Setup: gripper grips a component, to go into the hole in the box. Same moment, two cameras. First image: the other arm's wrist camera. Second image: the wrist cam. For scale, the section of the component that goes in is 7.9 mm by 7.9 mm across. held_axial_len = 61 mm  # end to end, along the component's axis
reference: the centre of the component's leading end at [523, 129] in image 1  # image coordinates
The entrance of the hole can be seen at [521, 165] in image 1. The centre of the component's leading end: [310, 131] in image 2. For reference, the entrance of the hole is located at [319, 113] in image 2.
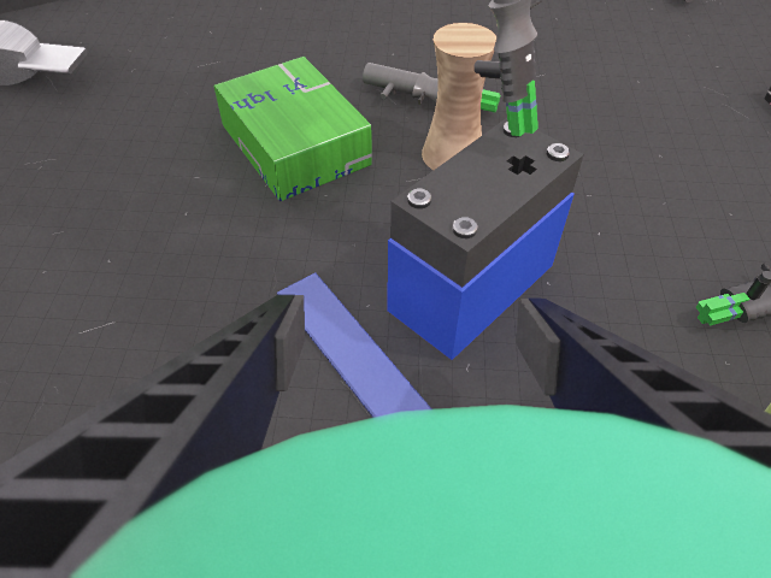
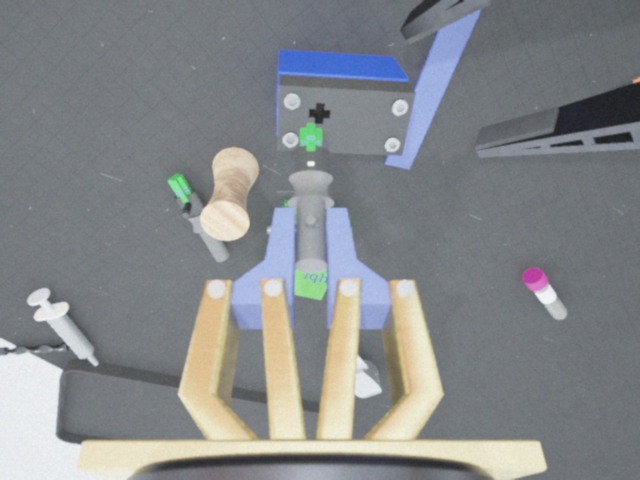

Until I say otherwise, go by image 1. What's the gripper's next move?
Swing the component's back end 15° to the right and 10° toward the viewer, pivoting on its tip. Roll it 4° clockwise, as seen from its back end. Move the component 1.6 mm to the right and 4.9 mm toward the viewer. Then slide it straight in.

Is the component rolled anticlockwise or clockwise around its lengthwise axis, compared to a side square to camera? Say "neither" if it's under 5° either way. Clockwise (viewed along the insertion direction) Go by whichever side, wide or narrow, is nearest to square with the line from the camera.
Clockwise

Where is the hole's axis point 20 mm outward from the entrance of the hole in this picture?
[534, 106]

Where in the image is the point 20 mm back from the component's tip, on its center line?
[517, 60]

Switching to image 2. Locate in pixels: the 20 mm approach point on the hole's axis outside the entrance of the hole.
[322, 134]

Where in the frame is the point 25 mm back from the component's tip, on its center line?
[310, 179]

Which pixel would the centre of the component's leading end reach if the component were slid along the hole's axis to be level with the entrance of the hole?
[310, 122]

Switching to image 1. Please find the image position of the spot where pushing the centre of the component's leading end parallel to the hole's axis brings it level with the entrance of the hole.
[518, 153]

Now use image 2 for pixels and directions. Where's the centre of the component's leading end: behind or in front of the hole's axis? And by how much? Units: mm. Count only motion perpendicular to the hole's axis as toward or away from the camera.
3.0 mm behind

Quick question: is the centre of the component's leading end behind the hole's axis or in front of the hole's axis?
Behind

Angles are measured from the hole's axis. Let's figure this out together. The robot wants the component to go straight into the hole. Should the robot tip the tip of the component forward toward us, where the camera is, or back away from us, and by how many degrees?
Back away from us, 17 degrees.

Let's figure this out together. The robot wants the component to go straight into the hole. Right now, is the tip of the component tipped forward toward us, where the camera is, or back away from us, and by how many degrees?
Forward toward us, 17 degrees.
